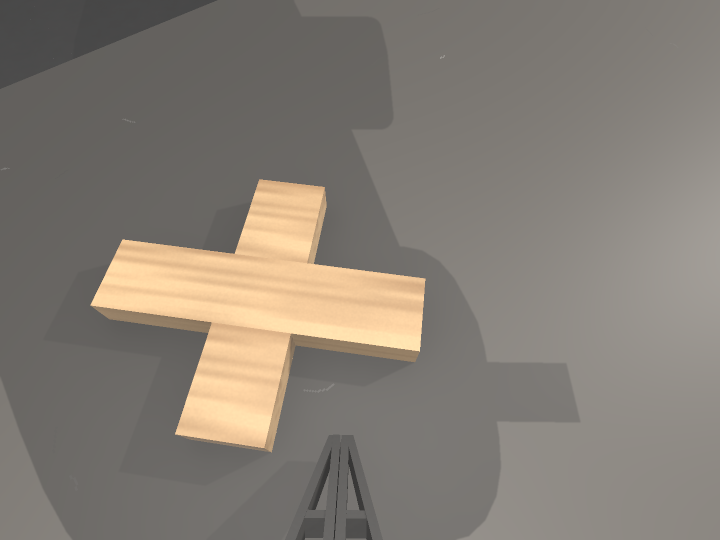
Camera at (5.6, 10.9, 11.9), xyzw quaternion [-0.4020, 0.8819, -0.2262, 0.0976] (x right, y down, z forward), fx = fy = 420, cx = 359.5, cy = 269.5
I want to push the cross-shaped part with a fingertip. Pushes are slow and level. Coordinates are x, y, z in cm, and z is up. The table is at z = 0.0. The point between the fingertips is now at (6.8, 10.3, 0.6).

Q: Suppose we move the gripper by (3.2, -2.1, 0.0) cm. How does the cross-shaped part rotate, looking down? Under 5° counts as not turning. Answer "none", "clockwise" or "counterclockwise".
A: counterclockwise
